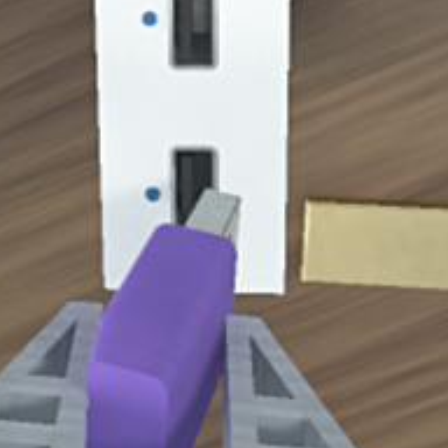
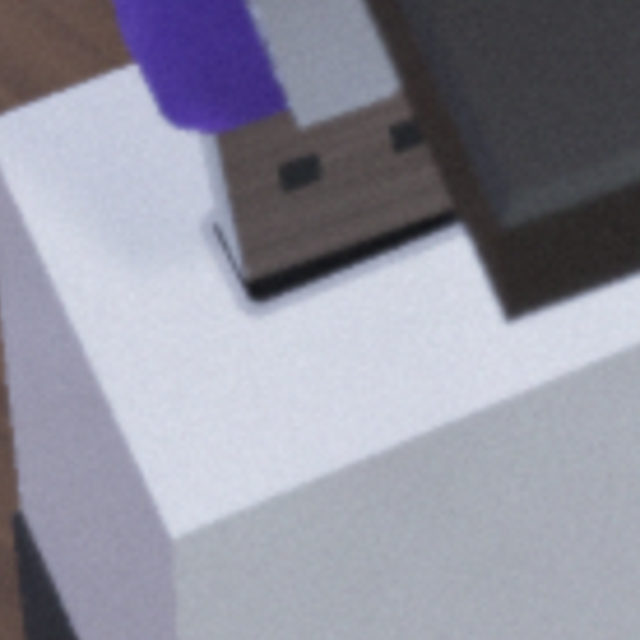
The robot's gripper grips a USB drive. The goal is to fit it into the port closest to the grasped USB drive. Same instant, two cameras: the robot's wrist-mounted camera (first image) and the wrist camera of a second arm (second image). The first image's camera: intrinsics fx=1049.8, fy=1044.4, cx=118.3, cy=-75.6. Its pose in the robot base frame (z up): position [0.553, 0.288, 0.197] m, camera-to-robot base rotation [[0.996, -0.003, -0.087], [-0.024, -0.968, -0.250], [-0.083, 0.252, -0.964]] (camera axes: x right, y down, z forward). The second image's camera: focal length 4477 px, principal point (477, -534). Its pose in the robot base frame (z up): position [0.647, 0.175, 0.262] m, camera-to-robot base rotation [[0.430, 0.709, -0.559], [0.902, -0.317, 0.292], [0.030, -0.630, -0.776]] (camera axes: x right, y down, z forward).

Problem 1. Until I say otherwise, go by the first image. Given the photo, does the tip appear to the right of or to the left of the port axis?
right
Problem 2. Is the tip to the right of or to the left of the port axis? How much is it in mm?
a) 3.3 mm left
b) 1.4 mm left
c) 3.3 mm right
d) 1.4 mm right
c
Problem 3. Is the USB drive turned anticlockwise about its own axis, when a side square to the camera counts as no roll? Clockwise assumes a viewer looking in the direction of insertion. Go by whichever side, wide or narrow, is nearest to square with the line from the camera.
yes
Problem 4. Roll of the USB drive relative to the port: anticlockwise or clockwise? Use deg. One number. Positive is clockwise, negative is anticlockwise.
+4
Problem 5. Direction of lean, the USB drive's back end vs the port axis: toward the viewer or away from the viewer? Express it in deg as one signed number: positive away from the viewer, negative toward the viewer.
+1
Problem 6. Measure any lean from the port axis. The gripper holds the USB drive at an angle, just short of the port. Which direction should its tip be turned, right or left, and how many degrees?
Left, 15 degrees
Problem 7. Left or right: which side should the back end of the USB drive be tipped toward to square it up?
Right
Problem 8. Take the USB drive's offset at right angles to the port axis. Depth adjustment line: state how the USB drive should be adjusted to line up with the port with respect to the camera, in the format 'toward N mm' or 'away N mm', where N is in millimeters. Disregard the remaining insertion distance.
toward 1.5 mm
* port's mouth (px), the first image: (194, 194)
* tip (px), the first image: (220, 234)
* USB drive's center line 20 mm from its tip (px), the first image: (171, 335)
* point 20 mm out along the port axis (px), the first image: (191, 285)
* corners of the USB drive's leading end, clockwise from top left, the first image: (205, 187), (242, 195), (235, 280), (199, 272)
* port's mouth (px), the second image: (352, 216)
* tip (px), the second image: (354, 208)
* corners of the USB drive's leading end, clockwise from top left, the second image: (214, 219), (459, 132), (494, 197), (246, 286)
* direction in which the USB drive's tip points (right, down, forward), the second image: [0.10, 0.79, 0.60]
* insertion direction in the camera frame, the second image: [-0.03, 0.63, 0.78]
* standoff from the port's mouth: 7.0 mm
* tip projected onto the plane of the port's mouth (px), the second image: (353, 283)
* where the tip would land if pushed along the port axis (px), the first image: (220, 205)
